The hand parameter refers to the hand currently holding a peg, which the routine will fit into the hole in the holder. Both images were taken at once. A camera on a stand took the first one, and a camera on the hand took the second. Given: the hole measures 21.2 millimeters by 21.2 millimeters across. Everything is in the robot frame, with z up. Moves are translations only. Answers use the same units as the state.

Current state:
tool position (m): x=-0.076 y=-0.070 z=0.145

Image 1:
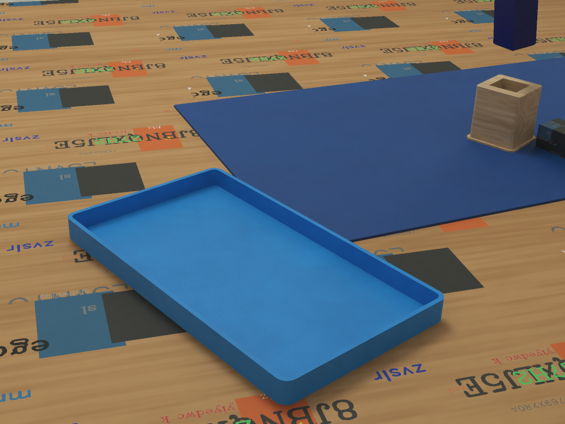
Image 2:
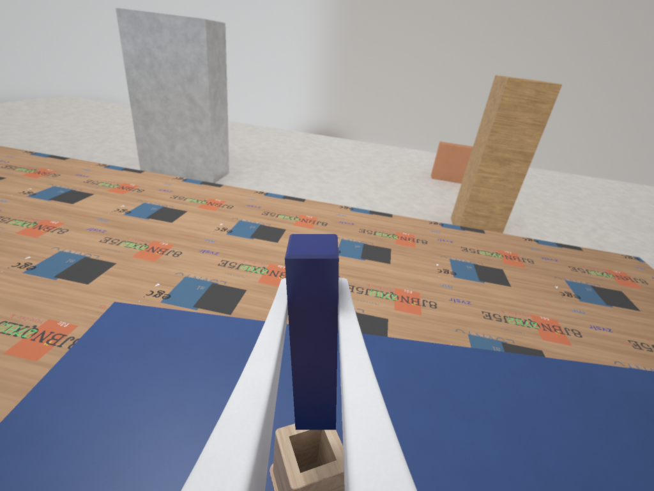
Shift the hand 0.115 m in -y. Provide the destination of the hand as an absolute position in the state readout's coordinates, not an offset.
x=-0.076 y=-0.185 z=0.145
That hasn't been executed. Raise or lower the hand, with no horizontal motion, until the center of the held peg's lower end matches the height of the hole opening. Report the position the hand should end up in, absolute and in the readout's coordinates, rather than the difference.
x=-0.076 y=-0.070 z=0.116
